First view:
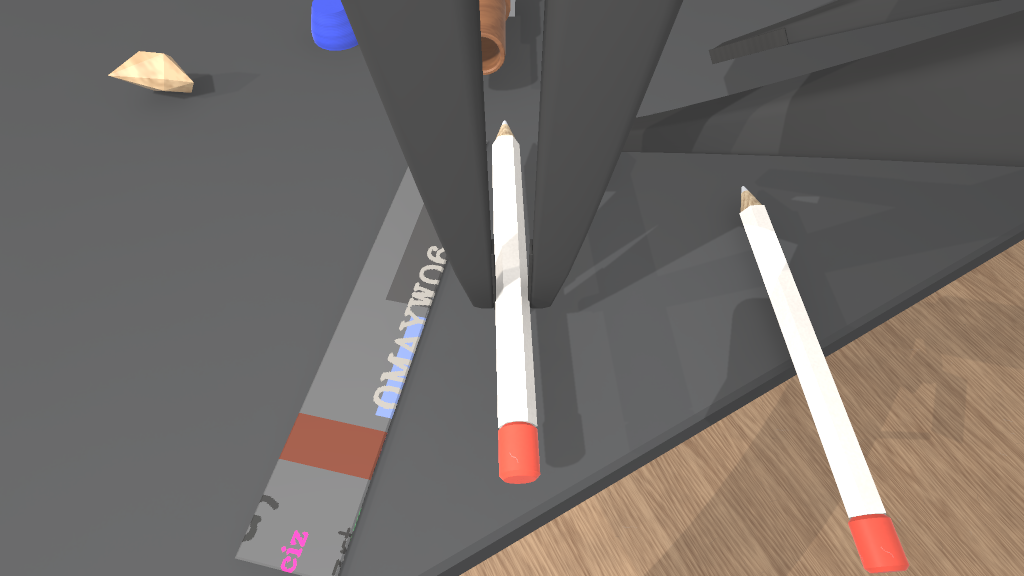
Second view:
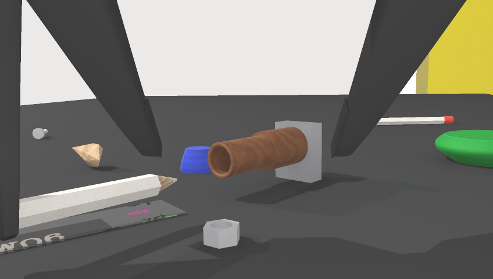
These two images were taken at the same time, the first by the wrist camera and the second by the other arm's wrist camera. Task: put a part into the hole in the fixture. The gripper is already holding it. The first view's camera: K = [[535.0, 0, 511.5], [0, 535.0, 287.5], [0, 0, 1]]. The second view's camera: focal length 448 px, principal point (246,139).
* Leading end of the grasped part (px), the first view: (504,121)
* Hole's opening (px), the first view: (481,55)
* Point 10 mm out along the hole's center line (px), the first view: (480,71)
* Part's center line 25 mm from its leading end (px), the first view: (506,172)
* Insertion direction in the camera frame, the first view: [0.00, -0.85, 0.53]
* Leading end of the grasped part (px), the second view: (176,179)
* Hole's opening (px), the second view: (219,160)
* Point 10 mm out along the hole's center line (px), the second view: (204,163)
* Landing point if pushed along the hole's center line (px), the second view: (232,166)
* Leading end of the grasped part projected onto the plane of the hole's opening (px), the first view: (505,59)
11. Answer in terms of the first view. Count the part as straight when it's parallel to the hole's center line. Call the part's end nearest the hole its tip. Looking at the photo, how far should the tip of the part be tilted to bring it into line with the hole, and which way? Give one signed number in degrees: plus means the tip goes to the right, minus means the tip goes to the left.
2°
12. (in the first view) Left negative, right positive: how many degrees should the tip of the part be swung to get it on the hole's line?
2°
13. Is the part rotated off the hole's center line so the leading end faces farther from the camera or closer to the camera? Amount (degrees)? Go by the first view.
1° farther
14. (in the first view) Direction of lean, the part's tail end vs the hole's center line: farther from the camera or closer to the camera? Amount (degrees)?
1° closer
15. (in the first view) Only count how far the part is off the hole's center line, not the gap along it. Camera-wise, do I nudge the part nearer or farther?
nearer
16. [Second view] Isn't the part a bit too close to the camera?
Yes
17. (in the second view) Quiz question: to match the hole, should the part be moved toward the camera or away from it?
Away from it
